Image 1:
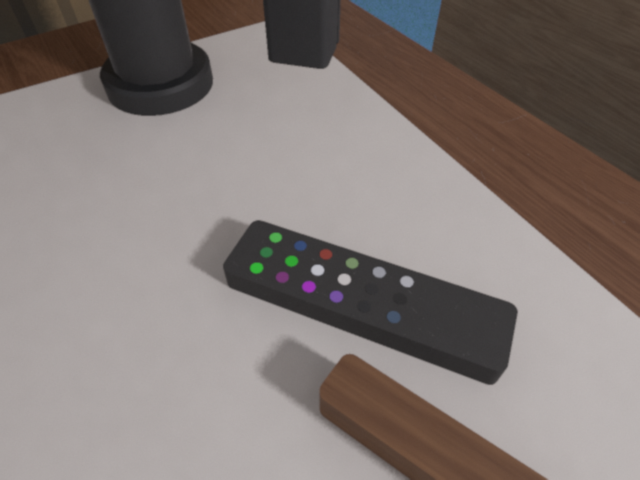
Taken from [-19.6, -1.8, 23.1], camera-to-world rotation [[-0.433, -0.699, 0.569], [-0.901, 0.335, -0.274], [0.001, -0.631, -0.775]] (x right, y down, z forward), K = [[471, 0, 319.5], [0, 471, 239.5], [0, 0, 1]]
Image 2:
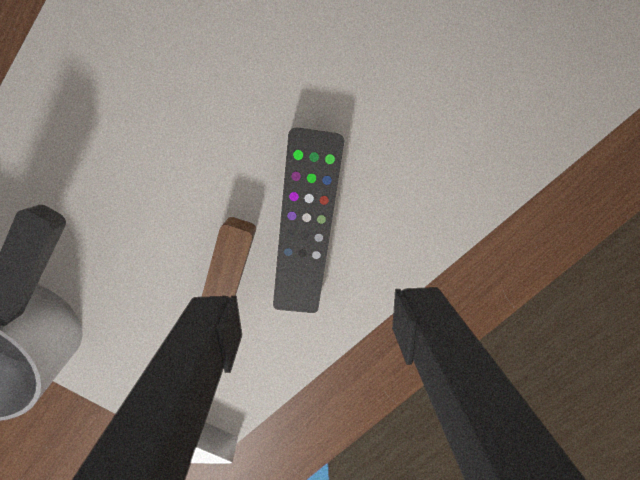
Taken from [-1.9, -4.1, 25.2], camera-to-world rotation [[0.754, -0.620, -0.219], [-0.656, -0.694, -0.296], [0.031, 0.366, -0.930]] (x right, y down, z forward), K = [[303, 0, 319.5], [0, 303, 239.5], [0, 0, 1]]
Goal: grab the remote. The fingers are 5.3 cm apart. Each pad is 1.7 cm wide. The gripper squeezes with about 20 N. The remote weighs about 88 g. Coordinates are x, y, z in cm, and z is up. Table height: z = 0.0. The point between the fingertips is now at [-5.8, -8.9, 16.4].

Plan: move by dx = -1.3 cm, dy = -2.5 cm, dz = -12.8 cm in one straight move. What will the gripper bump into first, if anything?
Nothing

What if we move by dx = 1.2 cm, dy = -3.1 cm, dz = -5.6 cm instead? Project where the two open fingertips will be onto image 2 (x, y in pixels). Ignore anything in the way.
[320, 275] and [418, 271]

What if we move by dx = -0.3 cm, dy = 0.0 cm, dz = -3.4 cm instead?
[251, 274] and [368, 269]
